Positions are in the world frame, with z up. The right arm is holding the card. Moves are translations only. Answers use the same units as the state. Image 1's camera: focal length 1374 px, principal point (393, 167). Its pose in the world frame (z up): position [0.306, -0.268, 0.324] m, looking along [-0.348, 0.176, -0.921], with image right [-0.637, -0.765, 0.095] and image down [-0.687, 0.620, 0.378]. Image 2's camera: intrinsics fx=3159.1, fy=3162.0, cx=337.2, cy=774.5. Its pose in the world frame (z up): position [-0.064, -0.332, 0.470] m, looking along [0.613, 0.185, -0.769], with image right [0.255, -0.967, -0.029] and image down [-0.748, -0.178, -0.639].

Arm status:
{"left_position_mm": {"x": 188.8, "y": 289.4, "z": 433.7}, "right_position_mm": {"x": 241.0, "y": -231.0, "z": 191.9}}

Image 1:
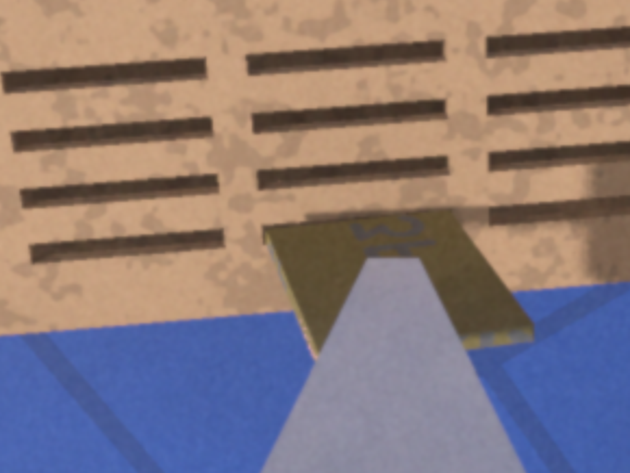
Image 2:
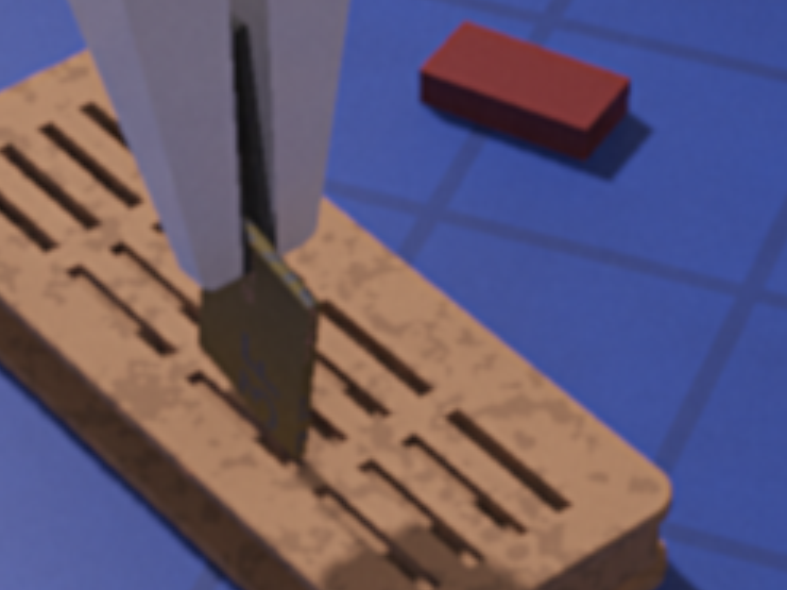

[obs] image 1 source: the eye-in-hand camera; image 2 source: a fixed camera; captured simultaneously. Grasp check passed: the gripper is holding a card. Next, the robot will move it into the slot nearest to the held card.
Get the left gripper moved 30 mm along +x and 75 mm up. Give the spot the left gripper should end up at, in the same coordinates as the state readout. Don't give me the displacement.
{"x": 218.8, "y": 289.4, "z": 508.7}
